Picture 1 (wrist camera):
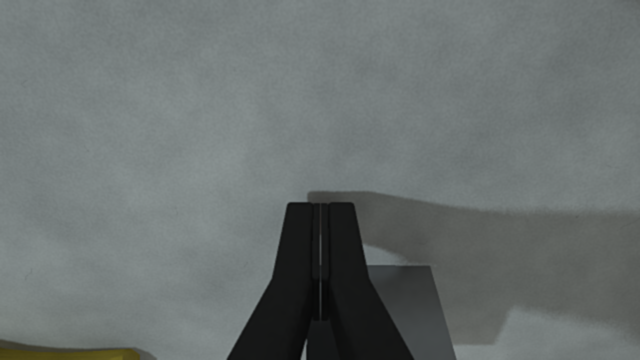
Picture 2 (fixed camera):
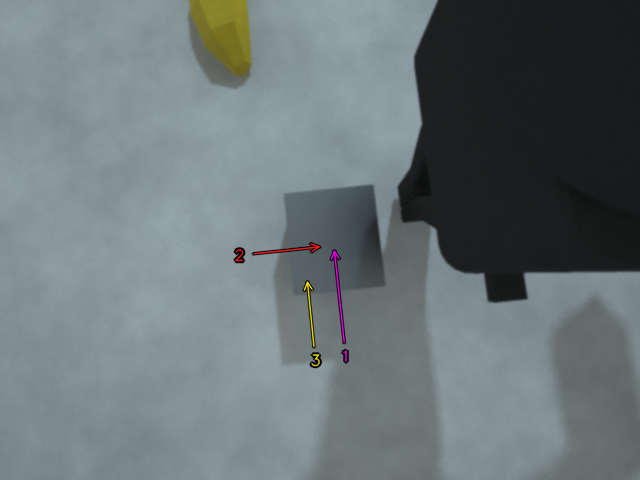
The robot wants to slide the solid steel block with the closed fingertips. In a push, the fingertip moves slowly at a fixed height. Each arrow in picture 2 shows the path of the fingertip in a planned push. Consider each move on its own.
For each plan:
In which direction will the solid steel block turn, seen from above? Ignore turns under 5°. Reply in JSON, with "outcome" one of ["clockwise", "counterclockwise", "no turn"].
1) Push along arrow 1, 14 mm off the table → {"outcome": "no turn"}
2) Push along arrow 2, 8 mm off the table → {"outcome": "no turn"}
